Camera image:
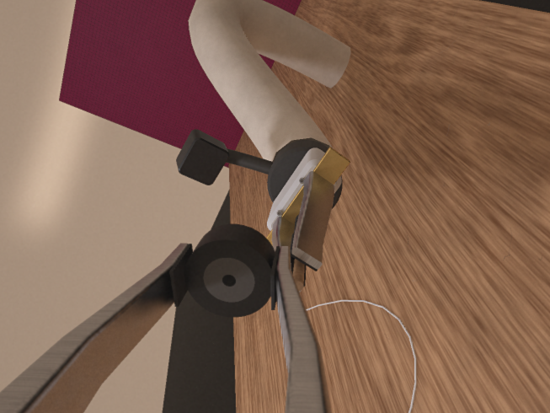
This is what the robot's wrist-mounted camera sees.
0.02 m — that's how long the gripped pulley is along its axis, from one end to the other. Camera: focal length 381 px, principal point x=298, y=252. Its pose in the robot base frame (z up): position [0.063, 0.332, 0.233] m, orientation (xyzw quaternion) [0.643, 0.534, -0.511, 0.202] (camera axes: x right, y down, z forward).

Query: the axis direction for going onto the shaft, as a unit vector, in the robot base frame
[-0.79, -0.55, -0.26]
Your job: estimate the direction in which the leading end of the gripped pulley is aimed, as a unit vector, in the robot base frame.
[-0.79, -0.55, -0.26]
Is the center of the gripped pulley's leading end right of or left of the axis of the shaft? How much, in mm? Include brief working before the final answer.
Leading end at x=236, y=261, shaft at x=297, y=286
Gap along the axis ≈ 0.2 mm
Pushed straight on, it lands at x=236, y=261
Its miss has a component of 64.9 px left
Scale that way ≈ 1.9 px/mm
Offset = 64.9 / 1.9 = 34.2 mm
Answer: 34.2 mm left
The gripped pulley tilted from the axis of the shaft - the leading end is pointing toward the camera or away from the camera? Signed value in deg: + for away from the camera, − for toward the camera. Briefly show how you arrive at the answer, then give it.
If it were straight, the gripped pulley would be seen about 30° from end-on
It's seen about 30° from end-on
Its tail end leans 30 - 30 = 0°
Answer: 0
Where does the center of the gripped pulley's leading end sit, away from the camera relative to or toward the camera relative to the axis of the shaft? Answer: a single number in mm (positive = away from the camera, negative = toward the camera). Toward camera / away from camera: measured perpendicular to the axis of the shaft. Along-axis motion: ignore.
-7.0
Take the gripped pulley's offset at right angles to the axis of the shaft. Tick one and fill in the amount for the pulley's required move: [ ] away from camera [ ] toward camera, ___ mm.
Away from camera, 7.0 mm
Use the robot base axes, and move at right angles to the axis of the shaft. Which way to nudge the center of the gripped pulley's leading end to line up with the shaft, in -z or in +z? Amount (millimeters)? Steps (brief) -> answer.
Move right ≈ 34.2 mm, along [0.08, 0.34, -0.94]
Move away from the camera ≈ 7.0 mm, along [0.60, -0.76, -0.23]
z: 34.2 × -0.94 + 7.0 × -0.23 = -33.8 mm
Answer: 33.8 mm -z
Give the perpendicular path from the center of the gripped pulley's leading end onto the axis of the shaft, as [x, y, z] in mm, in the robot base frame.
[6.9, 6.3, -33.6]
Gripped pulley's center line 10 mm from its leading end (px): x=233, y=270
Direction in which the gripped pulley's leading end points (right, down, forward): [0.04, -0.44, 0.90]
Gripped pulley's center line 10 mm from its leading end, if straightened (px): x=233, y=270
